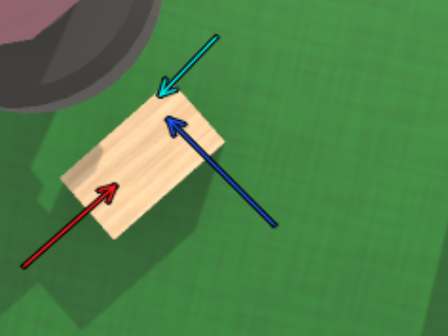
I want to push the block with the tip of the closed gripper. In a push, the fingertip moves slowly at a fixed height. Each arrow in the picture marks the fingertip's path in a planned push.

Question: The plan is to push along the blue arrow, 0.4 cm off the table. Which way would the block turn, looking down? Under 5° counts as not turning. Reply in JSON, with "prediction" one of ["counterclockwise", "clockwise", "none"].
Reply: {"prediction": "counterclockwise"}
